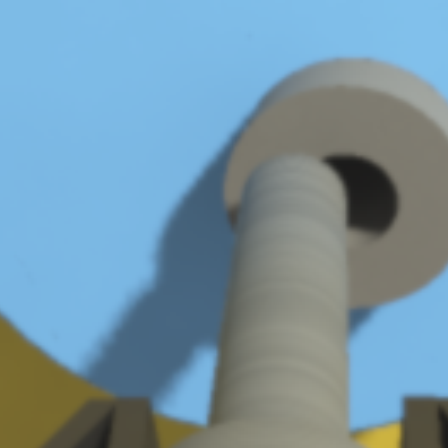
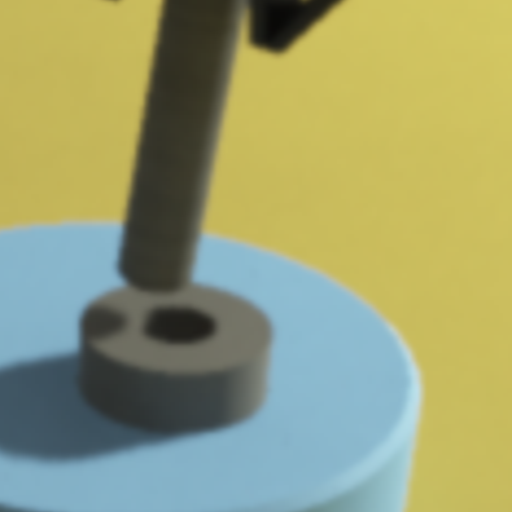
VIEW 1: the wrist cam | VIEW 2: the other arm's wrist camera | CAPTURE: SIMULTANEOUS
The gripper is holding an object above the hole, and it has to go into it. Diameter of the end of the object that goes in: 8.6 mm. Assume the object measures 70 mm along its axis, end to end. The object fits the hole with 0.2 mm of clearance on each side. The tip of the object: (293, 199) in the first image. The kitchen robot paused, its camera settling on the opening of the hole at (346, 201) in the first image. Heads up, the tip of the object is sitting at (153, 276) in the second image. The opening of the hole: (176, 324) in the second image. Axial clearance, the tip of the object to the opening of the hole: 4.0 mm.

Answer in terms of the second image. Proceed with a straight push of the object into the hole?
Not yet. Tilt the object's back end 6° left and 2° to the far side, pivoting on its tip. Shift the object 2.8 mm right and 3.3 mm to the near side. Then push it straight in.
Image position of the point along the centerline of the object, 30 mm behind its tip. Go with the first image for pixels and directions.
(279, 403)
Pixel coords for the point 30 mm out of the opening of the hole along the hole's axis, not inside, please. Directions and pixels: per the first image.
(297, 395)
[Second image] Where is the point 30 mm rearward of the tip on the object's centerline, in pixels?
(200, 21)
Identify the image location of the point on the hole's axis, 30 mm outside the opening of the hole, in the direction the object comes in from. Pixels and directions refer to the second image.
(194, 63)
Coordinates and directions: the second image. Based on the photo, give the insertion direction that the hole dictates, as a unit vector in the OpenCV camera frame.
[-0.05, 0.83, 0.55]
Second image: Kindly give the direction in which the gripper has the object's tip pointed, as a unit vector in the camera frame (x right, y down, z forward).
[-0.15, 0.79, 0.59]
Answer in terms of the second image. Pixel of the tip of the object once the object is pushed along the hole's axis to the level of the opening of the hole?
(151, 308)
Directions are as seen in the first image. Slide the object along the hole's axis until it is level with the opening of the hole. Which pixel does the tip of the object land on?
(300, 179)
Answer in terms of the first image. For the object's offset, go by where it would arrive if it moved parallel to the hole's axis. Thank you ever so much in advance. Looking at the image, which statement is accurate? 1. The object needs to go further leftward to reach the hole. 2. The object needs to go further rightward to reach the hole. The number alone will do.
2
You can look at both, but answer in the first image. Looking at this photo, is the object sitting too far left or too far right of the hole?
It's sitting too far left.
